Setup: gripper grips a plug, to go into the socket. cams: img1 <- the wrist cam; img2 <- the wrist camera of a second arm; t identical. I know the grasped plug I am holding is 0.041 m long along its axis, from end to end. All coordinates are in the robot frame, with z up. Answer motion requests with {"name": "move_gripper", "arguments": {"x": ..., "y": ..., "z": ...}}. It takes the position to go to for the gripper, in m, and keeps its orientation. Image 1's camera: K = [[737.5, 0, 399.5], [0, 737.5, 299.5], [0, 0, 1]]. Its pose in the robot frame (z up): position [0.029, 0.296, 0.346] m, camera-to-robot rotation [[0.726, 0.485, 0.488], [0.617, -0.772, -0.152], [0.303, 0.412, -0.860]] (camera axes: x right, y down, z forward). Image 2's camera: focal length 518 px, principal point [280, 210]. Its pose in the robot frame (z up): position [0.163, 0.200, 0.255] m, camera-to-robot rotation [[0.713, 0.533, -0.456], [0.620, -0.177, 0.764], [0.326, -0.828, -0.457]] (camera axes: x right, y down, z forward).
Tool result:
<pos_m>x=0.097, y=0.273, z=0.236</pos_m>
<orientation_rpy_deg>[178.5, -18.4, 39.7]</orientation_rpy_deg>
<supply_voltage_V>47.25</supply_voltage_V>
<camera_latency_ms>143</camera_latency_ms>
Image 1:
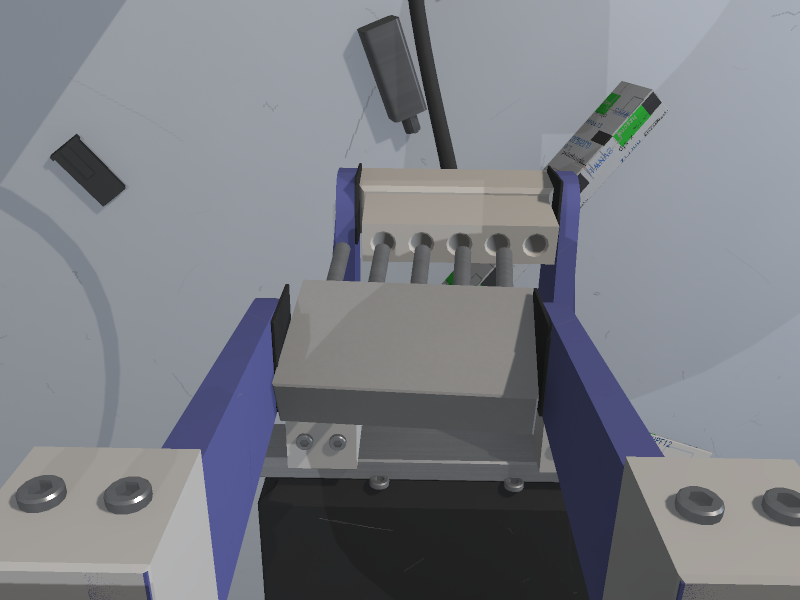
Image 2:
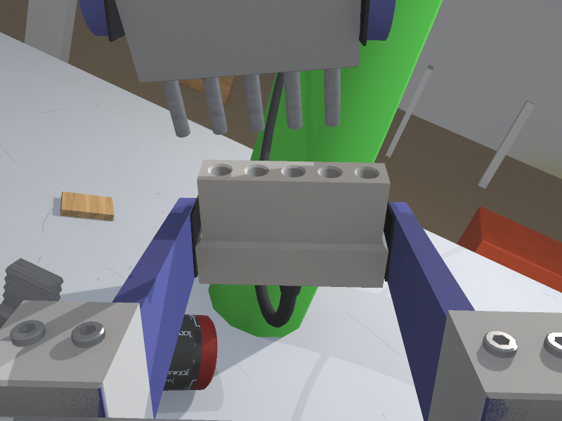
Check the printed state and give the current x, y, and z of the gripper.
x=0.097, y=0.273, z=0.236
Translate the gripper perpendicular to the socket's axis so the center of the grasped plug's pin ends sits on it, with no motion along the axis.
{"name": "move_gripper", "arguments": {"x": 0.105, "y": 0.276, "z": 0.238}}
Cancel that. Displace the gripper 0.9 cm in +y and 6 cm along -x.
{"name": "move_gripper", "arguments": {"x": 0.037, "y": 0.282, "z": 0.236}}
